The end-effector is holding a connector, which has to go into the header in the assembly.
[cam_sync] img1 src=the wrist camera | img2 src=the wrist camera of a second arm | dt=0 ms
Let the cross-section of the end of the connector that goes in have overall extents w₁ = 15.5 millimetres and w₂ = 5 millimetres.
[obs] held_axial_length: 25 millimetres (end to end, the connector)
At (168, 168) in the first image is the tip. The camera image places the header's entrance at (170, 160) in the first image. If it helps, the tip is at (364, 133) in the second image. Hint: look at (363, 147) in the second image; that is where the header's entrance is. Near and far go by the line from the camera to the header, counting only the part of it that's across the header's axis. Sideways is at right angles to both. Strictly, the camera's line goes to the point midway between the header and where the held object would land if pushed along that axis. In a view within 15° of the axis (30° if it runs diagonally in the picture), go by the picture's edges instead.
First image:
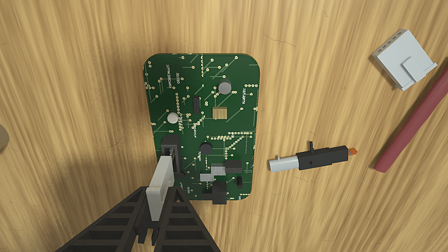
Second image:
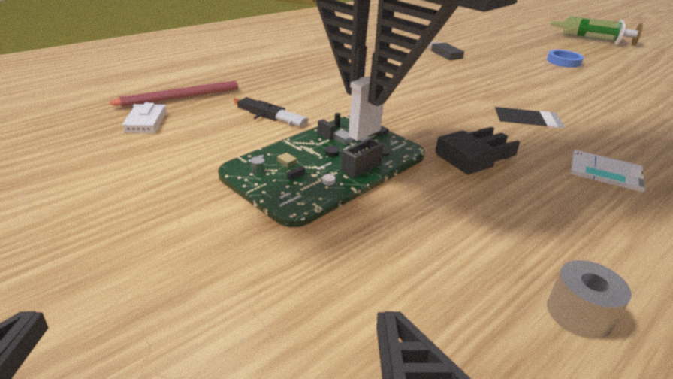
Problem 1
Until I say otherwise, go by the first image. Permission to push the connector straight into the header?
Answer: Yes. It's lined up and straight, so guide it straight in.
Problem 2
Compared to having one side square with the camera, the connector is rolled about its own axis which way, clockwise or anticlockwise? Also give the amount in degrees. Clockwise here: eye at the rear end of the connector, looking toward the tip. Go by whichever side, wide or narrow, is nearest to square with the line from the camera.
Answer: 20 degrees anticlockwise
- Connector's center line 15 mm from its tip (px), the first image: (161, 189)
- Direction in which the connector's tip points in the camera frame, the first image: [0.00, -0.48, 0.88]
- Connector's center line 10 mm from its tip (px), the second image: (366, 112)
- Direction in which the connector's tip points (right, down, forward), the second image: [-0.05, 0.82, 0.56]
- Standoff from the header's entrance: 6.7 mm
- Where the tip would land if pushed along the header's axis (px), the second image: (363, 147)
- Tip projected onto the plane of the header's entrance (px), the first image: (170, 160)
